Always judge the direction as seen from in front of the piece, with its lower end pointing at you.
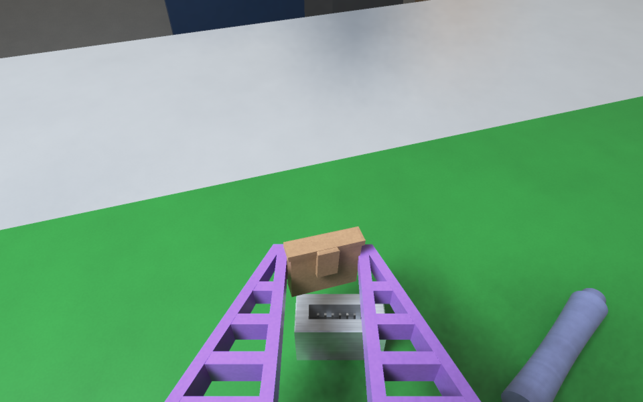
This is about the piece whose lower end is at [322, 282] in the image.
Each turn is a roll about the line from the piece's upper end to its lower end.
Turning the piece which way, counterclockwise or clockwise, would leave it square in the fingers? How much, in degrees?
18 degrees counterclockwise
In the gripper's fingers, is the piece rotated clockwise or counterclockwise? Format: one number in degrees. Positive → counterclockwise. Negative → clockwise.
-18
